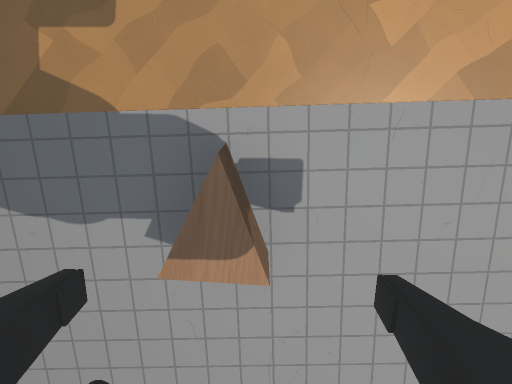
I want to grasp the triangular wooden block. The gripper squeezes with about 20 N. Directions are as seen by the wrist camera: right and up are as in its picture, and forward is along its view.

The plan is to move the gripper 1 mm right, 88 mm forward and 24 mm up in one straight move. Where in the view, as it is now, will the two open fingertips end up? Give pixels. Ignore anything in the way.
[158, 207] and [327, 210]

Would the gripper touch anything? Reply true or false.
true

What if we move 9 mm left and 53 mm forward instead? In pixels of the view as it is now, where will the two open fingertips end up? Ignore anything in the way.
[119, 257] and [322, 260]

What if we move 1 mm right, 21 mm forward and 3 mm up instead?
[112, 264] and [359, 268]

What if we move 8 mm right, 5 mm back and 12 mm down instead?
[100, 322] and [402, 328]

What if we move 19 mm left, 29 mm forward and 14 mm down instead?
[76, 299] and [310, 303]

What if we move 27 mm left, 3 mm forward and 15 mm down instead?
[16, 323] and [298, 328]
